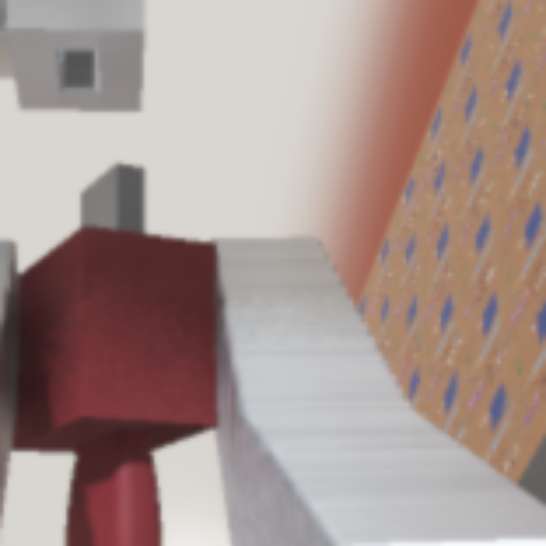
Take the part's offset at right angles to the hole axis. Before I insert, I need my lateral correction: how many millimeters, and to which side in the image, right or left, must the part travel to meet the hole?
3.2 mm, left
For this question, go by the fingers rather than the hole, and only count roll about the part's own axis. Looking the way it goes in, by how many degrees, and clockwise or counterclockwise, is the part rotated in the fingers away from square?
It's rotated 24° clockwise away from square.
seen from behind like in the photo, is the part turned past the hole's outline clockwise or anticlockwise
clockwise
